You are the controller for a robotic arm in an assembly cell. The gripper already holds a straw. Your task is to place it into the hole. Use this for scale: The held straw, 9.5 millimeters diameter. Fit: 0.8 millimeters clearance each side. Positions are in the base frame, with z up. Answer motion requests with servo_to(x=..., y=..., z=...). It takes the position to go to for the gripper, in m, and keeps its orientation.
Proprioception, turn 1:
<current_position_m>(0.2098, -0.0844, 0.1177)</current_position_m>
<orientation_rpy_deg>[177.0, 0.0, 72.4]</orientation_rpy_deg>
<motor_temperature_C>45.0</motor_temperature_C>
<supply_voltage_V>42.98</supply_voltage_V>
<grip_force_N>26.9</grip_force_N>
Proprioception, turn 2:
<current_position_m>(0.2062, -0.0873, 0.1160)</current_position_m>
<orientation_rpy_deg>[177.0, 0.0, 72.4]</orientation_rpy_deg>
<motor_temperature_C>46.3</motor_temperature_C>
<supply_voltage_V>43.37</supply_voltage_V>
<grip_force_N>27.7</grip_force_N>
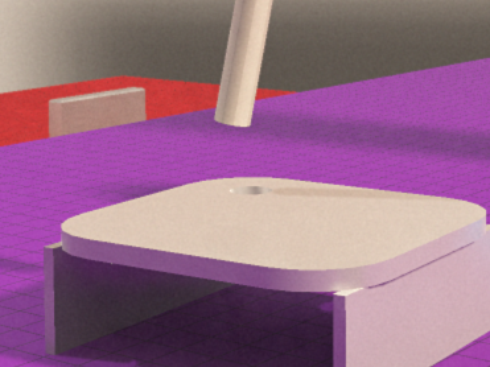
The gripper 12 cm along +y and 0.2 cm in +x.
servo_to(x=0.2082, y=0.0327, z=0.1160)

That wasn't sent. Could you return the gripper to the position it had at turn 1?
servo_to(x=0.2098, y=-0.0844, z=0.1177)
